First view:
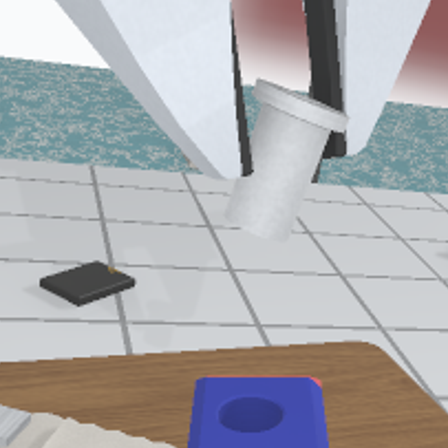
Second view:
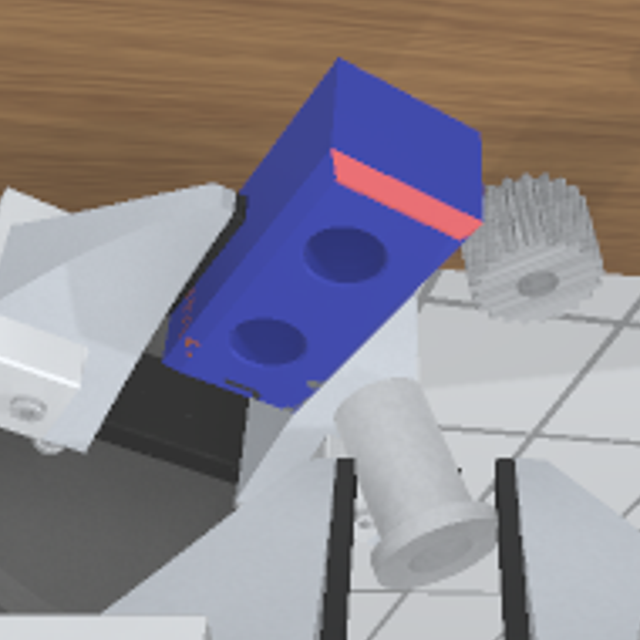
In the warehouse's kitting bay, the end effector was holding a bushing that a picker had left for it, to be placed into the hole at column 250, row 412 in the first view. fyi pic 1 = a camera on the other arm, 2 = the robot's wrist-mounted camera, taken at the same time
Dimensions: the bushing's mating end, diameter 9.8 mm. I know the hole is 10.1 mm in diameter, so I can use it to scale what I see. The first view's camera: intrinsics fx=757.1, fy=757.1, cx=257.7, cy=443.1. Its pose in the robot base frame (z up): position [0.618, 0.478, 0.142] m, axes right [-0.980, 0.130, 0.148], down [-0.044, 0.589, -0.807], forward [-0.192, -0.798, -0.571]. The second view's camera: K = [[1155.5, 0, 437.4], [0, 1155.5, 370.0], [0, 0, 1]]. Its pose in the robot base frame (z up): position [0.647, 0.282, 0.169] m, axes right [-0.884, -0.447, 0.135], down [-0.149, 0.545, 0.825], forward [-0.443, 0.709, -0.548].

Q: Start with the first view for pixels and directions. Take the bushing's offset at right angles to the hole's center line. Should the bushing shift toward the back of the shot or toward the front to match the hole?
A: Toward the front
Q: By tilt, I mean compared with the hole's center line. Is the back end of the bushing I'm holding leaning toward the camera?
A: No.
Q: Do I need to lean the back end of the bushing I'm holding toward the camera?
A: Yes.
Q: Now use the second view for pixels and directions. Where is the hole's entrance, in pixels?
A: (344, 258)
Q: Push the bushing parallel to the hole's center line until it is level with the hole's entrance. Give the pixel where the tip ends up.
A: (384, 223)
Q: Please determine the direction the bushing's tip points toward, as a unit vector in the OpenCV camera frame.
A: [-0.36, -0.79, 0.49]
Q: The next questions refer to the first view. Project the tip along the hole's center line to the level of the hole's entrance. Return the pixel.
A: (256, 385)
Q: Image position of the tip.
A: (256, 226)
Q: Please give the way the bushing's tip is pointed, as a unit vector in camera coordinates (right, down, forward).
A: [-0.35, 0.82, 0.45]
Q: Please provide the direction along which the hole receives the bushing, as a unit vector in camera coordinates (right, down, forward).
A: [0.00, 0.81, 0.59]
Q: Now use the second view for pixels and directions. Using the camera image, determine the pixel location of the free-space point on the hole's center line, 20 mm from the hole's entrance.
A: (336, 388)
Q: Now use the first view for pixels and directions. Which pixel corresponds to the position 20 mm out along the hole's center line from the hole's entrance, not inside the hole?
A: (249, 294)
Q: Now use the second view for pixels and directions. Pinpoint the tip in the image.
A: (378, 405)
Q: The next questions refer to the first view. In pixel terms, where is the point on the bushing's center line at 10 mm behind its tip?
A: (281, 157)
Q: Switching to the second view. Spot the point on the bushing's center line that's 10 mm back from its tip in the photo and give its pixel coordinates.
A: (412, 486)
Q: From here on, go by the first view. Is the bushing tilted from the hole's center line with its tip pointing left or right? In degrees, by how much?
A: 21° left
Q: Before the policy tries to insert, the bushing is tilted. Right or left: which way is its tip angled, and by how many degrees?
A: Left, 21 degrees
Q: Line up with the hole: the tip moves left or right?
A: Left
